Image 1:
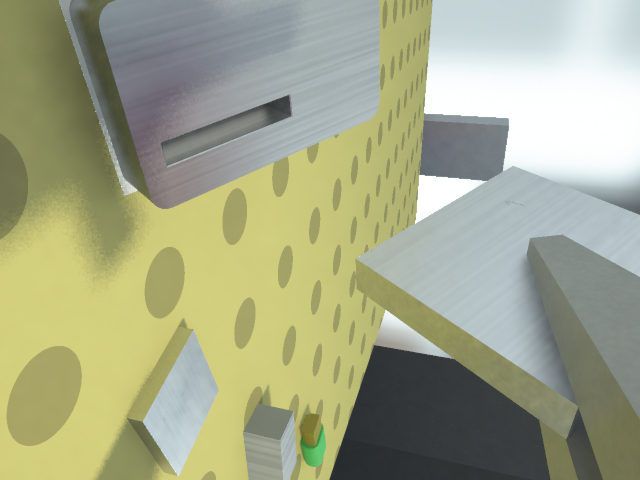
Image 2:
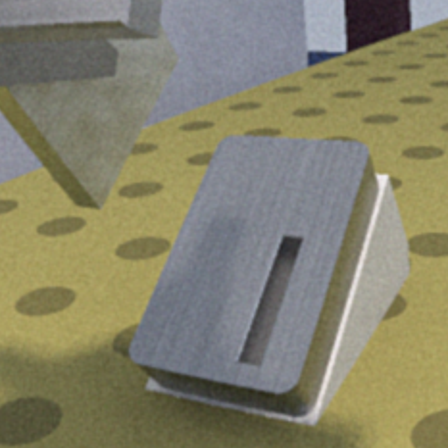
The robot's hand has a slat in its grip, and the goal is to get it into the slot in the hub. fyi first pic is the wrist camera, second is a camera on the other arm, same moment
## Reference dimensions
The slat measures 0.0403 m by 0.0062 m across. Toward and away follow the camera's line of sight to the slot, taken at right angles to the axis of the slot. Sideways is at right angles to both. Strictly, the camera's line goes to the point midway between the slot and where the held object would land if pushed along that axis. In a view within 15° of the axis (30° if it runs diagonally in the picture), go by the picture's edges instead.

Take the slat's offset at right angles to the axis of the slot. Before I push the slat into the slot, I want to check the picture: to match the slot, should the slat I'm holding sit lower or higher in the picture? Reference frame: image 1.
lower
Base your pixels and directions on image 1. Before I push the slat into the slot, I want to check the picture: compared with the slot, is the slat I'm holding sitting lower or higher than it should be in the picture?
higher
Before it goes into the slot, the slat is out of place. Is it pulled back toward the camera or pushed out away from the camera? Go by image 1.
Pulled back
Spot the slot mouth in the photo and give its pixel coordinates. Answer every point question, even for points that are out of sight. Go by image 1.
x=232, y=128
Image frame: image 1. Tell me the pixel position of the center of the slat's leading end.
x=440, y=221
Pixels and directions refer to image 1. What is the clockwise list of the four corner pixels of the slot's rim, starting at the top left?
x=161, y=143, x=289, y=95, x=291, y=116, x=167, y=166
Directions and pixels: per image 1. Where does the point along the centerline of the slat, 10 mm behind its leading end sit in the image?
x=488, y=246
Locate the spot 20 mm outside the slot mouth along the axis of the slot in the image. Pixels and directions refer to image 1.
x=275, y=152
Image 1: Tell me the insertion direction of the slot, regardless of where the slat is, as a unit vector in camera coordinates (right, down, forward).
[-0.65, -0.42, 0.64]
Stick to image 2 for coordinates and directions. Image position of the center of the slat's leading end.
x=130, y=128
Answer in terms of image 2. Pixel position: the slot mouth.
x=271, y=297
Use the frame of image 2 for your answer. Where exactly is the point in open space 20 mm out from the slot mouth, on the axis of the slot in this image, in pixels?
x=247, y=259
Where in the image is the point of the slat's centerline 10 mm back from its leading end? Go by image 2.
x=109, y=96
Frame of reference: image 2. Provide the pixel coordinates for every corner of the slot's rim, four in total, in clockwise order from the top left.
x=282, y=235, x=302, y=237, x=259, y=365, x=236, y=361
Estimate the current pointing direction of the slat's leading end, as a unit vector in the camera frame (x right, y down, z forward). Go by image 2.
[0.27, 0.61, 0.74]
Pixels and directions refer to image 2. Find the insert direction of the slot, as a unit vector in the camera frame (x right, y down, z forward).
[0.26, 0.62, 0.74]
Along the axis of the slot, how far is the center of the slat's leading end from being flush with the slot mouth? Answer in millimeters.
74.1 mm
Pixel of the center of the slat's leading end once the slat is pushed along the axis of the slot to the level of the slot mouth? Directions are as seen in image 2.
x=245, y=303
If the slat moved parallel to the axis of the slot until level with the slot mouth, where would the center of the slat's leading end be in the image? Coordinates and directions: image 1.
x=218, y=108
